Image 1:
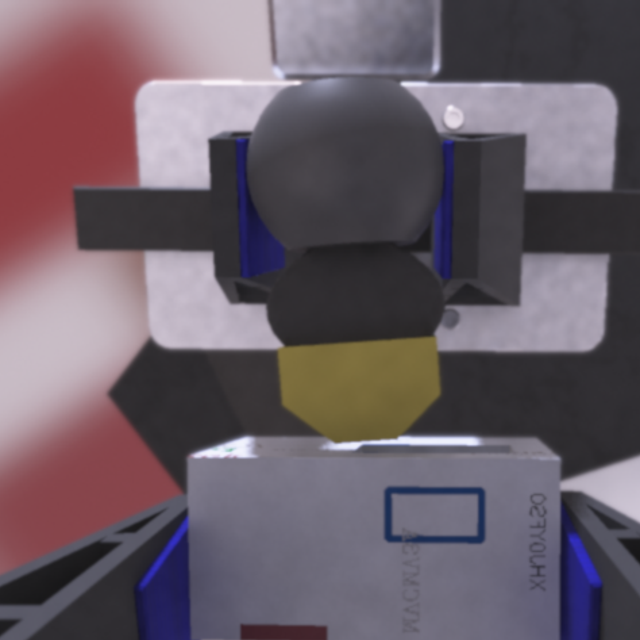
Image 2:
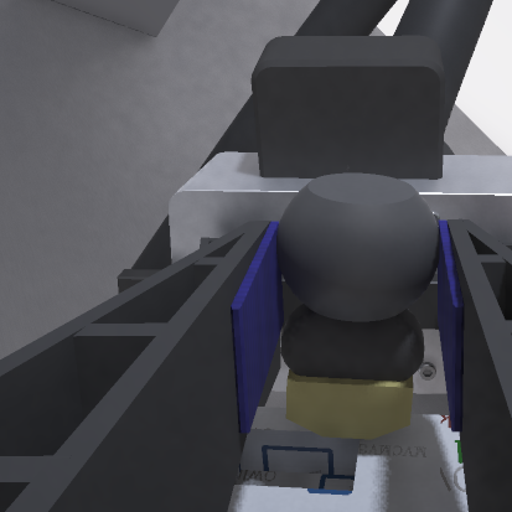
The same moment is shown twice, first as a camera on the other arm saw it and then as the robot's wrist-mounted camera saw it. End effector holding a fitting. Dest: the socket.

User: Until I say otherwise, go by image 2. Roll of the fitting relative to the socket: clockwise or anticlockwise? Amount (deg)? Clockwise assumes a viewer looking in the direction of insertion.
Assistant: Anticlockwise, 4°

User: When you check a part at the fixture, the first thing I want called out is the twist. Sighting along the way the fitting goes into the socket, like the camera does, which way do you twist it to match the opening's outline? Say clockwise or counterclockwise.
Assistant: clockwise

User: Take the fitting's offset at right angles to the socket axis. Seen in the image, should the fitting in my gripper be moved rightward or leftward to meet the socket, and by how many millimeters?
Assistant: Leftward, 8.7 mm

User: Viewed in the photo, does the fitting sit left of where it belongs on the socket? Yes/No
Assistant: No

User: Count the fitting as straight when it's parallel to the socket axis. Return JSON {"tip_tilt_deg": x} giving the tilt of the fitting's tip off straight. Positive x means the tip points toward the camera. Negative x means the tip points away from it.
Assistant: {"tip_tilt_deg": 3}

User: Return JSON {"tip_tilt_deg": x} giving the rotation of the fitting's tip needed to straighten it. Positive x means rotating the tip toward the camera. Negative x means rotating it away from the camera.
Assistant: {"tip_tilt_deg": -3}

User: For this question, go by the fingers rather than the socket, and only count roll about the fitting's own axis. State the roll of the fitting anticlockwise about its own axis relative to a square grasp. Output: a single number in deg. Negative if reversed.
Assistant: 0

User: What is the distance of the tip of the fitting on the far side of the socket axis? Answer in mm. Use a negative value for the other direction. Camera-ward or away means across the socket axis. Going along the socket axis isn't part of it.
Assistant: 2.9

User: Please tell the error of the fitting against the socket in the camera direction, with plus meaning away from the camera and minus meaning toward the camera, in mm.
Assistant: +2.9 mm
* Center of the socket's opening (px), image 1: (434,448)
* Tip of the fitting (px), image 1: (366,439)
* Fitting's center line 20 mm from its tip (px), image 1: (353,271)
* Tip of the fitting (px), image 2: (348,429)
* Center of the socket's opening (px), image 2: (291,457)
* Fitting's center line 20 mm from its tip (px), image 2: (354,317)
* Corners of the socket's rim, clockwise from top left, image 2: (236,428), (360,434), (352,490), (217,483)
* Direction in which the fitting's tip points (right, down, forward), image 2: [-0.06, 0.94, 0.33]
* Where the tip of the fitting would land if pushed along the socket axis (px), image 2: (348,437)
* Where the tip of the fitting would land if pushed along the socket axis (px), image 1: (366,452)

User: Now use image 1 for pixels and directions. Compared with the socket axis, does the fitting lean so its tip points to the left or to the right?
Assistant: Right
